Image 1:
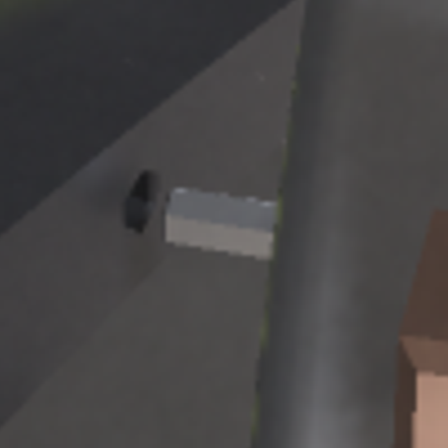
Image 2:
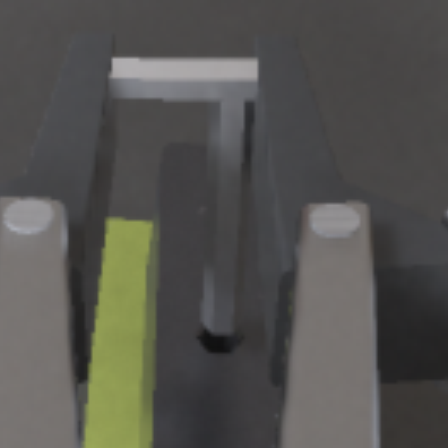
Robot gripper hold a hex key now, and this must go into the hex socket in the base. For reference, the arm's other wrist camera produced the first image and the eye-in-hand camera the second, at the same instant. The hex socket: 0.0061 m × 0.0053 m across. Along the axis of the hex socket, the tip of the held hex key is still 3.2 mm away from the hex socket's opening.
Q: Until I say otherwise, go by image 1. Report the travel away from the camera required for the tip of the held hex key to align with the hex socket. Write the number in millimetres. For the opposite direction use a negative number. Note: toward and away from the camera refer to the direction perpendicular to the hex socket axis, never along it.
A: 0.1
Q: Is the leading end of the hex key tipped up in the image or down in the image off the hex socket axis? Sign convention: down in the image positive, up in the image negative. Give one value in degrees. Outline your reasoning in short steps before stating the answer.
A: Leading end at [170, 214]
10 mm back along its center line: [272, 230]
If it were straight, that would be at [263, 250]
The difference has a component of 21.2 px up in the image
At about 10.82 px/mm, that's 21.2 / 10.82 = 2.0 mm
Its tail end leans asin(2.0 / 10) = 12° that way, so its leading end points down in the image
Final answer: 12
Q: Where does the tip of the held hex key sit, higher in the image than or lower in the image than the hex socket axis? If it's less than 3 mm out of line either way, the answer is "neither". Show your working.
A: Leading end at [170, 214], hex socket at [140, 204]
Gap along the axis ≈ 3.2 mm
Pushed straight in, it lands at [141, 202]
Its miss has a component of 1.5 px up in the image
Scale that way ≈ 10.54 px/mm
Offset = 1.5 / 10.54 = 0.1 mm
Final answer: neither
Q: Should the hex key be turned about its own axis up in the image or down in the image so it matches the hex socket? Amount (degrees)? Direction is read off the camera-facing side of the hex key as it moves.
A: Down, 1 degree
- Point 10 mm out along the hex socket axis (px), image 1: [232, 239]
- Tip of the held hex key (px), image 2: [221, 324]
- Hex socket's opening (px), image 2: [219, 335]
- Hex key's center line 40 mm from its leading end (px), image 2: [232, 97]
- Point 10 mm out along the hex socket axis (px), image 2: [228, 298]
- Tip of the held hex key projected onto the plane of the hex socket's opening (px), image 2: [218, 335]
